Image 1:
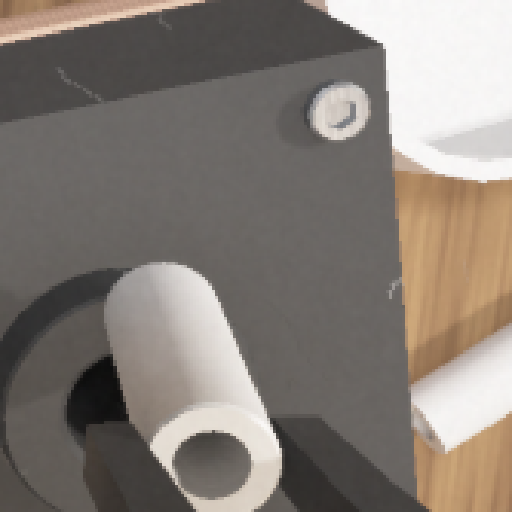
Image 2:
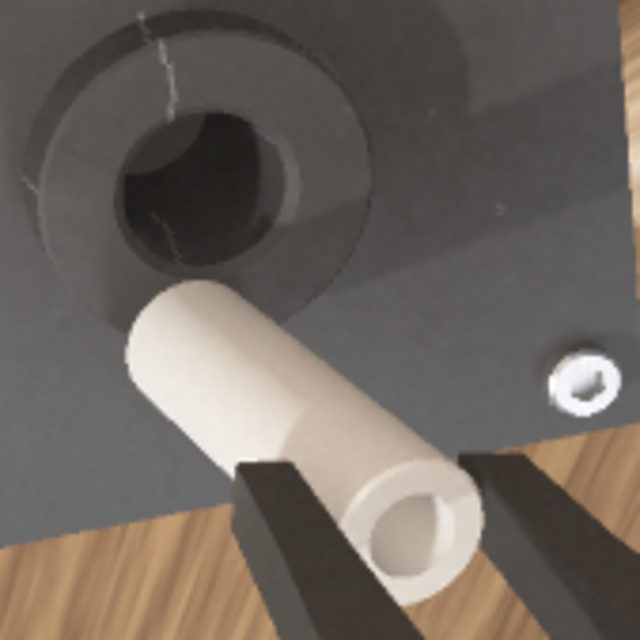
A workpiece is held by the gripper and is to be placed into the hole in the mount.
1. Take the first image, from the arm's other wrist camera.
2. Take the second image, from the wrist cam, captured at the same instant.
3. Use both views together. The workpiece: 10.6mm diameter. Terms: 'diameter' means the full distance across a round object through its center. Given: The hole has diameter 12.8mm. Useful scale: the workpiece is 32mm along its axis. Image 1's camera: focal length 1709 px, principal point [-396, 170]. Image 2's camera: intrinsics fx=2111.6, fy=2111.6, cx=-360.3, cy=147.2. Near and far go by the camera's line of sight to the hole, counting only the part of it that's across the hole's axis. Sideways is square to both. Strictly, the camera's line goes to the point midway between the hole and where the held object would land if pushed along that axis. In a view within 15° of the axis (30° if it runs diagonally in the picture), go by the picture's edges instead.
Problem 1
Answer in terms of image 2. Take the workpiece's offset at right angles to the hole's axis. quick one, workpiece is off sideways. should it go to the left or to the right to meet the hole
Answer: to the right

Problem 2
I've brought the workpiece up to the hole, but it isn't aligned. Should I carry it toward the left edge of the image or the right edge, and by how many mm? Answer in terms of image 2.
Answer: The right edge, 1.0 mm

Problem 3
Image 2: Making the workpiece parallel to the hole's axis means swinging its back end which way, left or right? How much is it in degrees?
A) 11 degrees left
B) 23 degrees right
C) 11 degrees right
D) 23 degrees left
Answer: A

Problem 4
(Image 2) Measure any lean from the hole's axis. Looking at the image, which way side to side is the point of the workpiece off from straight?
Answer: Left

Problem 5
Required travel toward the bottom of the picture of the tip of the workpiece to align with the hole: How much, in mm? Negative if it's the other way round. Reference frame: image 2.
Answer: -11.6

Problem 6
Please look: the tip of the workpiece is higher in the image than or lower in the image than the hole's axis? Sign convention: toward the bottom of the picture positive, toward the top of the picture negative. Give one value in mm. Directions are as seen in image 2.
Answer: 11.6

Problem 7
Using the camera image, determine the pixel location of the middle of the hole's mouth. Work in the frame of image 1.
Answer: [132, 411]

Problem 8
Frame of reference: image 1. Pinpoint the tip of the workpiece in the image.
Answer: [161, 313]

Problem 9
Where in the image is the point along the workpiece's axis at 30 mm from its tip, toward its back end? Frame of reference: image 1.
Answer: [208, 455]

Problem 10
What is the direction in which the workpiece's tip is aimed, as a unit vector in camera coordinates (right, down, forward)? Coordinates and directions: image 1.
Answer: [0.18, -0.30, 0.94]

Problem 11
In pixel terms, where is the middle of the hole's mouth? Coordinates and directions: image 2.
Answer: [207, 193]

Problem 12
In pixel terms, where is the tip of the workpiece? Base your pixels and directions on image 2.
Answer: [190, 343]

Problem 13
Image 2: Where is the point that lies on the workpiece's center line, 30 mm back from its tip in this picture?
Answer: [399, 524]

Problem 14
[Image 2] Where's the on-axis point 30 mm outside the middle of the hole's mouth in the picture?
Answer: [334, 348]

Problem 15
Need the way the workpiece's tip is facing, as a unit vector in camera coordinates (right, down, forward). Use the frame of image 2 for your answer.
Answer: [-0.21, -0.31, 0.93]

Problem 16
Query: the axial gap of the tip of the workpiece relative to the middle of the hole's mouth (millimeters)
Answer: 2.3 mm

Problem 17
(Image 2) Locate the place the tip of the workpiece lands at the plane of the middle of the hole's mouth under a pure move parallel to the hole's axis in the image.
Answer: [182, 331]

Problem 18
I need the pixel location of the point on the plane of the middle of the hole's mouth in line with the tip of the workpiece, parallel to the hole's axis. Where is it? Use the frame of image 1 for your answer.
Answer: [153, 304]

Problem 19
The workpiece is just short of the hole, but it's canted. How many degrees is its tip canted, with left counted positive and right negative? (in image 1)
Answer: -9°
